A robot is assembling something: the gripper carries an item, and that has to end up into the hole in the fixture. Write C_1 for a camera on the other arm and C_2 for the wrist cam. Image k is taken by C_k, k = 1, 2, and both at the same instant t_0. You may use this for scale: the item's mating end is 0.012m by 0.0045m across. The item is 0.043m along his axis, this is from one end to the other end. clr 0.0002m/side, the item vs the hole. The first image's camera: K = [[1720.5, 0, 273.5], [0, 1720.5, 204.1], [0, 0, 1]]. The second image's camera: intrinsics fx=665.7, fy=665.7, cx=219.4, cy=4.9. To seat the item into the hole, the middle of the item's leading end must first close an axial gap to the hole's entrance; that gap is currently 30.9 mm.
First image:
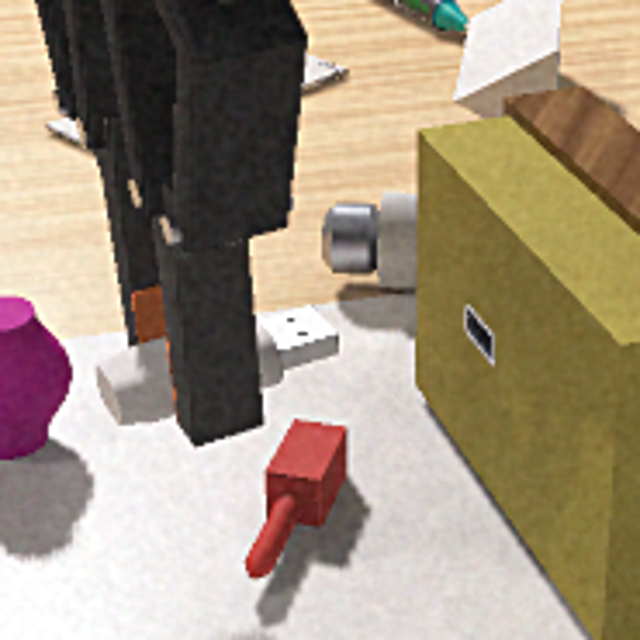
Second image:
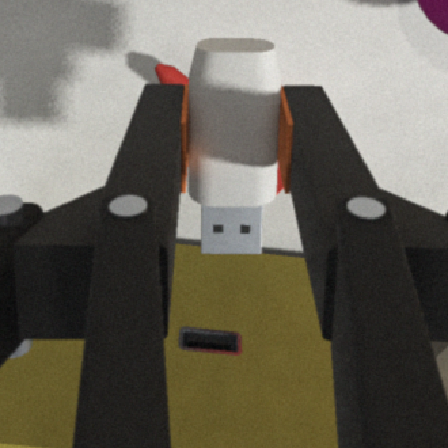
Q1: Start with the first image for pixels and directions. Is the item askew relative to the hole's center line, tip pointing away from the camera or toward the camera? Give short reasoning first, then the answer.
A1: If it were straight, the item would be seen about 75° from end-on
It's seen about 71° from end-on
Its rear end leans 75 - 71 = 4° toward the camera, so its tip points away from the camera
So: away
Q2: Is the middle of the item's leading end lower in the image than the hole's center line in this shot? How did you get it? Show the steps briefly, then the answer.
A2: Tip at [325, 329], hole at [480, 334]
Gap along the axis ≈ 30.9 mm
Pushed straight in, it lands at [480, 301]
Its miss has a component of 32.0 px up in the image
Scale that way ≈ 5.27 px/mm
Offset = 32.0 / 5.27 = 6.1 mm
So: no
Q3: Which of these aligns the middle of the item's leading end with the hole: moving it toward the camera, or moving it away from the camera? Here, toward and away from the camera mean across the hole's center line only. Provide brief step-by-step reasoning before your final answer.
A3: The first image: tip at [325, 329], hole at [480, 334]
The second image: tip at [230, 247], hole at [210, 340]
Let g be the gap along the axis, d the offset away from the first image's camera, and s the offset downward in the first image
s ≈ -6.1 mm
In the first image it looks 27.8 mm out along the axis: 0.94 g + 0.34 d = 27.8
In the second image it looks 1.0 mm across the axis (right is positive): 0.78 d - 0.62 s = 1.0
Solving: g = 30.9 mm, d = -3.6 mm
So: away
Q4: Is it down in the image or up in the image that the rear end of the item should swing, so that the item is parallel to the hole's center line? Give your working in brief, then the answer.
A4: Tip at [325, 329]
30 mm back along its center line: [174, 374]
If it were straight, that would be at [167, 357]
The difference has a component of 18.5 px down in the image
At about 5.57 px/mm, that's 18.5 / 5.57 = 3.3 mm
Its rear end leans asin(3.3 / 30) = 6° that way, so its tip points up in the image
So: up
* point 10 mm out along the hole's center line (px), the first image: [431, 343]
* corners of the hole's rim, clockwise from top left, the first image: [468, 307], [493, 338], [492, 361], [467, 329]
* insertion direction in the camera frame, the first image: [0.96, -0.15, 0.24]
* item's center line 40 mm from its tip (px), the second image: [235, 58]
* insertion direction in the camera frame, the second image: [-0.13, 0.94, 0.31]
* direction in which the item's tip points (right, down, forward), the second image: [-0.02, 0.97, 0.26]
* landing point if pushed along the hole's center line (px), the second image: [210, 366]
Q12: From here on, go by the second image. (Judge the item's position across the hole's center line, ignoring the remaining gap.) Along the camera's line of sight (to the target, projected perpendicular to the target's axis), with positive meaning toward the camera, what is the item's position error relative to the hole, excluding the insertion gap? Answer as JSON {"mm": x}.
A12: {"mm": 7.0}
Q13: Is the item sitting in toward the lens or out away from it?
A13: in
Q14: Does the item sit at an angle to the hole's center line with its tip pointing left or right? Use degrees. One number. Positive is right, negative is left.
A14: 7
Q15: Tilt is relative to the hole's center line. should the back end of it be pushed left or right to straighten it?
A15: right
